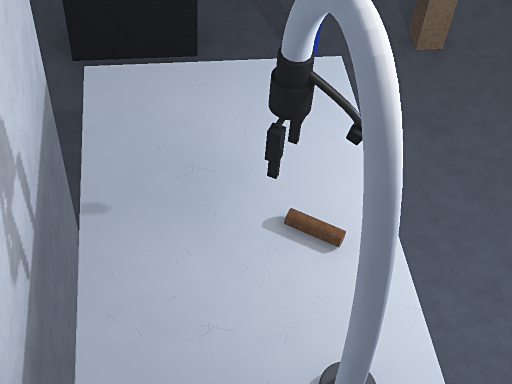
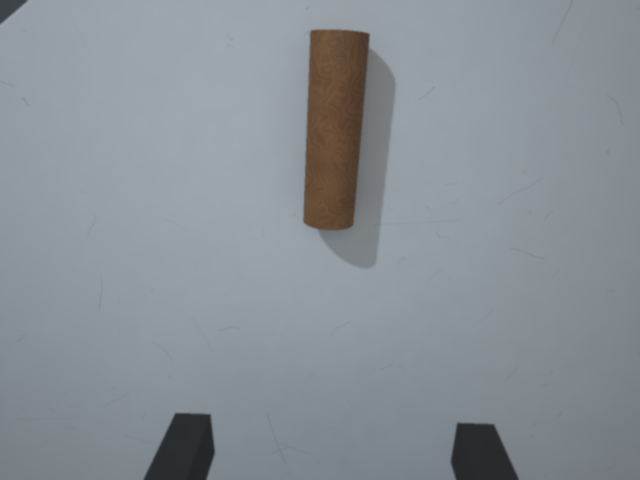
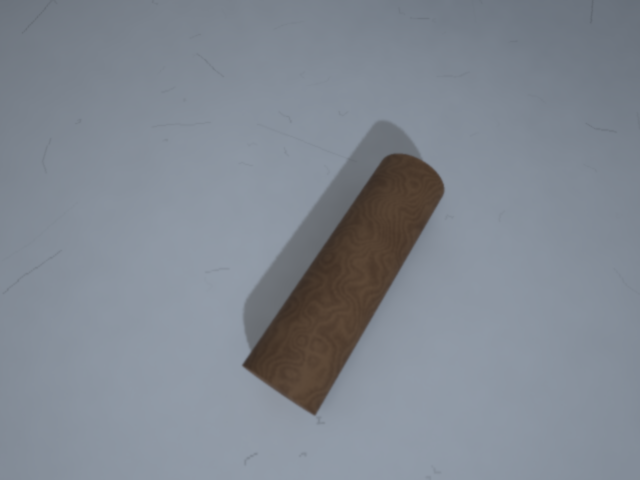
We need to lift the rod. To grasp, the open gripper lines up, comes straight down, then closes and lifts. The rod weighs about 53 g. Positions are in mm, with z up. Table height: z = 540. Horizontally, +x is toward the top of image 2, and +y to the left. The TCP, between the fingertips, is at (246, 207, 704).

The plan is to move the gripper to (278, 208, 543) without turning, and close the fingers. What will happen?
It's held firmly, and lifts cleanly.

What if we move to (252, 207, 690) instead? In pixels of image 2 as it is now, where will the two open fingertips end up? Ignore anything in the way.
(223, 384) and (443, 391)

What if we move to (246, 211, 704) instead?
(202, 429) and (439, 437)

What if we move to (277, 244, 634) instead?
(171, 253) and (338, 257)
